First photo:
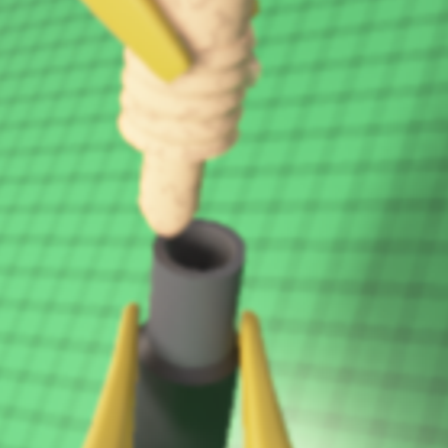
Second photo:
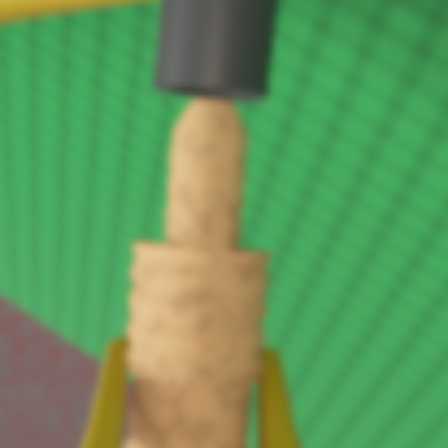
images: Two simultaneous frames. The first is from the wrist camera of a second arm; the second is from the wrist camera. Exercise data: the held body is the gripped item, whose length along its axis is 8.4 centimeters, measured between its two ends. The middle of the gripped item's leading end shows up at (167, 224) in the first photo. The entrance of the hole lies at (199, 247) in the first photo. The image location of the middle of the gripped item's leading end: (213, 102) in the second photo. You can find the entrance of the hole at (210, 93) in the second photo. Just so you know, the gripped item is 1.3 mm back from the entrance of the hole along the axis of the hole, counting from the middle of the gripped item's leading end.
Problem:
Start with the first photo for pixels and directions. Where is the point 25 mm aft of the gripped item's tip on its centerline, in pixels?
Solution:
(191, 37)

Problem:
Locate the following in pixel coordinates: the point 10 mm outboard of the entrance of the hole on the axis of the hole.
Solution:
(206, 181)

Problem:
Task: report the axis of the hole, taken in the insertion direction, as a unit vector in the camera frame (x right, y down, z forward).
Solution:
[-0.04, 0.71, 0.70]

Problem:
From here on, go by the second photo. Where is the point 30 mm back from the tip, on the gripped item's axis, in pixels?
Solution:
(191, 406)

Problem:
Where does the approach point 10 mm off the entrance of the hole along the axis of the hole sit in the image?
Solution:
(199, 192)

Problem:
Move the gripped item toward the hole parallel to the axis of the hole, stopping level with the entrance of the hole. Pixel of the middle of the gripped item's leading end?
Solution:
(214, 88)

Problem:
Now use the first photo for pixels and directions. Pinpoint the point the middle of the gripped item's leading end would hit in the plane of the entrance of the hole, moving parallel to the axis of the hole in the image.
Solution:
(166, 232)

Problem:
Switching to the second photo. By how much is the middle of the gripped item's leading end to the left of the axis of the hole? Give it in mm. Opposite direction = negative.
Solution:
-0.4

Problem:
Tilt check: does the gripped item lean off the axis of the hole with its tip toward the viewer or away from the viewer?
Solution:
Toward

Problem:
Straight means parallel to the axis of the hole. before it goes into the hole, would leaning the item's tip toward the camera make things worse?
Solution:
yes

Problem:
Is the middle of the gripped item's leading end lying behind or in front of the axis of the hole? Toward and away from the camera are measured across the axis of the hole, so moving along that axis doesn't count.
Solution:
In front

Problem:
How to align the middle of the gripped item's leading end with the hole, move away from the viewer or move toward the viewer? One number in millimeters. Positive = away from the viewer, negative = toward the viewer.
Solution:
4.8

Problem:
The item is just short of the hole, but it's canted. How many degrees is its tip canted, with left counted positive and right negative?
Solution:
+2°
